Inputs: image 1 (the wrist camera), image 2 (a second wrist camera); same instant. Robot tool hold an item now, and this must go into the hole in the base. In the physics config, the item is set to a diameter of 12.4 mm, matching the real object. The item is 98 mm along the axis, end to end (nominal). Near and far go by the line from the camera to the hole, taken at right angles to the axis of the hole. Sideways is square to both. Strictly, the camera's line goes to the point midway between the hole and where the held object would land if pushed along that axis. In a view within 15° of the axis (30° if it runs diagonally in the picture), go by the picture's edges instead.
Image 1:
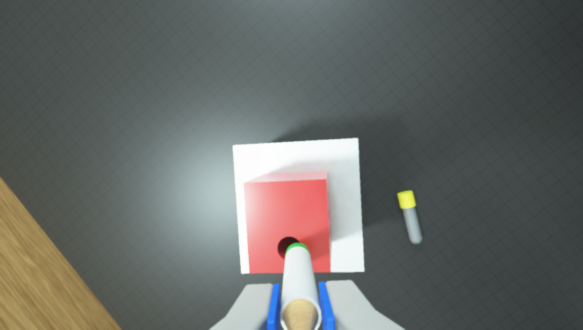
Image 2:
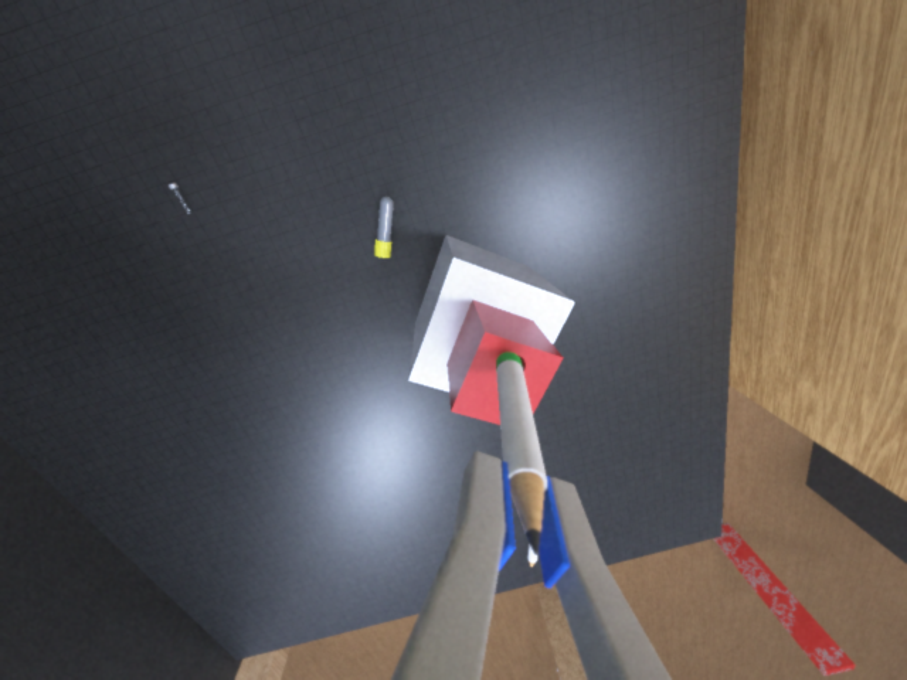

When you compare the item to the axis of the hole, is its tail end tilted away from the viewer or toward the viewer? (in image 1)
toward

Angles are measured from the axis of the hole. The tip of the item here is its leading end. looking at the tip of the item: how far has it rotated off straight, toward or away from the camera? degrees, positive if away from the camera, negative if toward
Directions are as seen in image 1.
+6.2°

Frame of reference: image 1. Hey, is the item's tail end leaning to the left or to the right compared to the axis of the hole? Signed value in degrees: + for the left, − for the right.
-4.7
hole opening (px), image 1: (289, 248)
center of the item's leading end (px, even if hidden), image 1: (297, 254)
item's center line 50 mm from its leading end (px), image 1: (299, 286)
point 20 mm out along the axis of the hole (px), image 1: (284, 261)
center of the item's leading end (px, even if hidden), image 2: (508, 362)
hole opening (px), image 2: (513, 366)
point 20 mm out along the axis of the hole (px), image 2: (522, 386)
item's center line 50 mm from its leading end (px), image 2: (517, 426)
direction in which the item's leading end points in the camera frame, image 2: [0.06, -0.42, 0.91]
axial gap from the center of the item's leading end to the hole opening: 2.7 mm
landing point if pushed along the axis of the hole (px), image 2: (507, 359)
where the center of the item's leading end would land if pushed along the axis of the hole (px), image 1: (298, 253)
